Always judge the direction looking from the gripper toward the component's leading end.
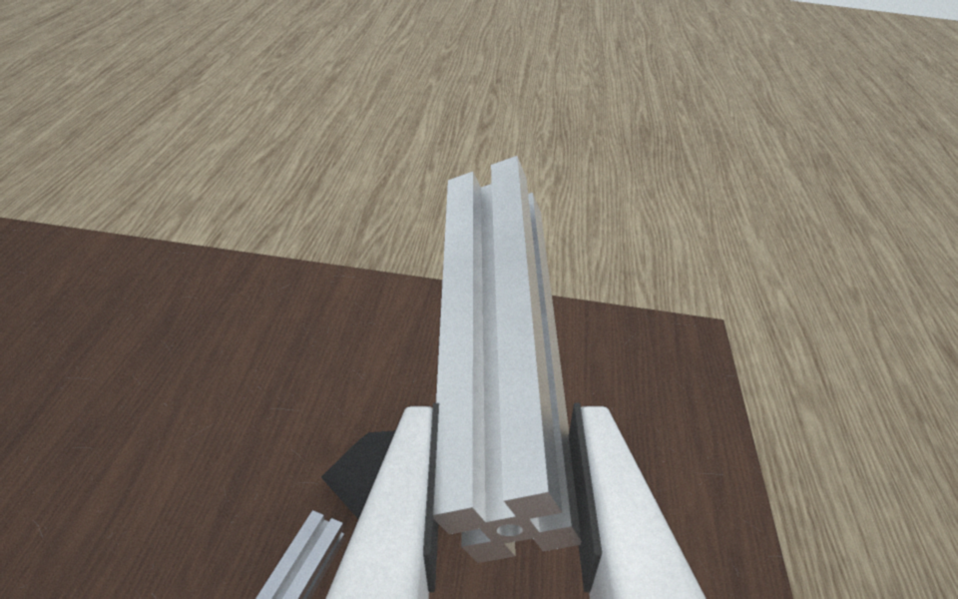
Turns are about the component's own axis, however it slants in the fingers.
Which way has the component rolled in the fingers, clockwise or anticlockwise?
anticlockwise
